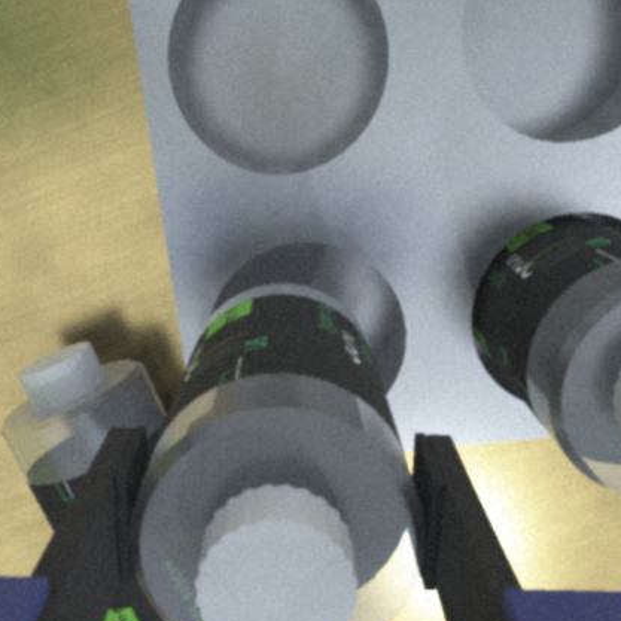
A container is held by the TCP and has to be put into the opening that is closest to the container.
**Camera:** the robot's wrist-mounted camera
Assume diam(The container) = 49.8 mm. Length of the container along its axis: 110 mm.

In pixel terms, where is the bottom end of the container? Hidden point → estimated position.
x=282, y=371

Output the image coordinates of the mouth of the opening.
x=306, y=341

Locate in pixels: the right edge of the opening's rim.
x=406, y=339

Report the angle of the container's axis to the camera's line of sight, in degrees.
17.9 degrees

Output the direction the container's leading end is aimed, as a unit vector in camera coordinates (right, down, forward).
[0.02, -0.34, 0.94]

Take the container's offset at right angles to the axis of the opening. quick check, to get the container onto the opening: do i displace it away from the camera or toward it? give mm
toward the camera, 5.4 mm

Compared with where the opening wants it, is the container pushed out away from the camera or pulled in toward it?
Pushed out

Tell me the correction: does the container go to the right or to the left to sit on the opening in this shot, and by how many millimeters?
To the right, 6.9 millimeters
